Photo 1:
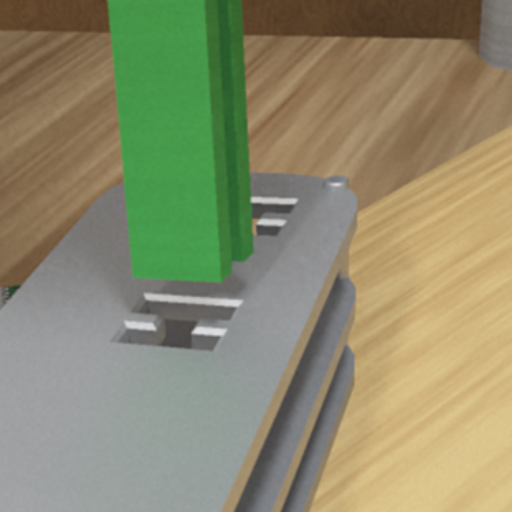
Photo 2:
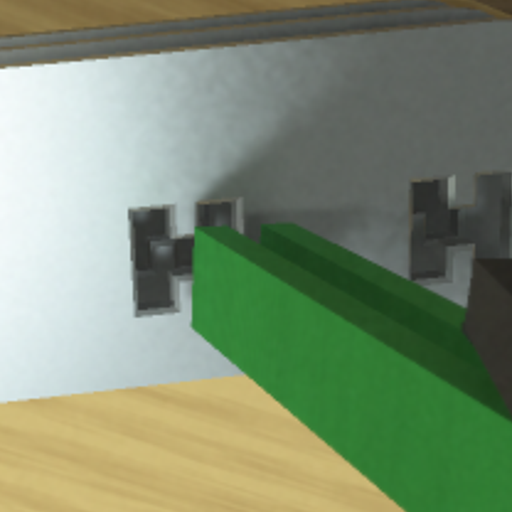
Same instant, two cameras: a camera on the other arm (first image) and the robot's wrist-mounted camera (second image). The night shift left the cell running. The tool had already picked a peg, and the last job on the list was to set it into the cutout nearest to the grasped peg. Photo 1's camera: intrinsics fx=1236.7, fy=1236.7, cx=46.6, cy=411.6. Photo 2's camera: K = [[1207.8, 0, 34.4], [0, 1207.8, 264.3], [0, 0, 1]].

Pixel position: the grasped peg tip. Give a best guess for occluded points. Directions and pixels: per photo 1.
(194, 265)
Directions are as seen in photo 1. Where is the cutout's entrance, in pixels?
(177, 320)
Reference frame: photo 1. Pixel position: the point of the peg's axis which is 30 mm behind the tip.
(180, 68)
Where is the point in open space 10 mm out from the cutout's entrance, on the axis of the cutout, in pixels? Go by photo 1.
(173, 262)
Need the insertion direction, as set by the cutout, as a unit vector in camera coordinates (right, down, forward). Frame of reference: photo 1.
[0.11, 0.85, 0.52]
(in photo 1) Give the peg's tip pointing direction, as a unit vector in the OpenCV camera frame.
[0.11, 0.91, 0.40]
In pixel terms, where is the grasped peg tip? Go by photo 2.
(241, 275)
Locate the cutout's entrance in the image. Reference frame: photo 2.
(187, 257)
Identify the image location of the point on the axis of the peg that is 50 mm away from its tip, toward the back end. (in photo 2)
(426, 396)
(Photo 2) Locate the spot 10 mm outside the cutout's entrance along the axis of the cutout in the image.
(203, 279)
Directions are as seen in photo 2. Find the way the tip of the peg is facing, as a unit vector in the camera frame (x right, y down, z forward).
[-0.21, -0.24, 0.95]
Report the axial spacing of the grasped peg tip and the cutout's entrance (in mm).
6.6 mm
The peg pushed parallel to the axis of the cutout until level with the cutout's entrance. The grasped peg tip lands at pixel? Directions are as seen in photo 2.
(230, 261)
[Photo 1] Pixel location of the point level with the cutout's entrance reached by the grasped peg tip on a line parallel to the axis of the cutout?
(196, 303)
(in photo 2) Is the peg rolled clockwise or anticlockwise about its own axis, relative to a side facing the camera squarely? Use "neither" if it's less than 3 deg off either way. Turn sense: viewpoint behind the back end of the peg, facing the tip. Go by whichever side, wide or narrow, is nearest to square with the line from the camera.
anticlockwise
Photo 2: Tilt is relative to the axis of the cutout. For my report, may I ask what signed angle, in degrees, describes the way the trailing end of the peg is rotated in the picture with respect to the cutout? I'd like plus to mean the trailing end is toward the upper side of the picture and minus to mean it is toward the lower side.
+3°
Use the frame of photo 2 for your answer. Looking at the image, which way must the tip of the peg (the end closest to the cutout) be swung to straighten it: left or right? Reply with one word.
right
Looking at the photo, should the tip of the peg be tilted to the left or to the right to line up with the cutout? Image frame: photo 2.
To the right.
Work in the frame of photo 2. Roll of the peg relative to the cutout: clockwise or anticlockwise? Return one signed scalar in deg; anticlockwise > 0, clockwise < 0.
-5
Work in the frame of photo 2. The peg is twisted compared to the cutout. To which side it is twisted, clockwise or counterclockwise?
Clockwise
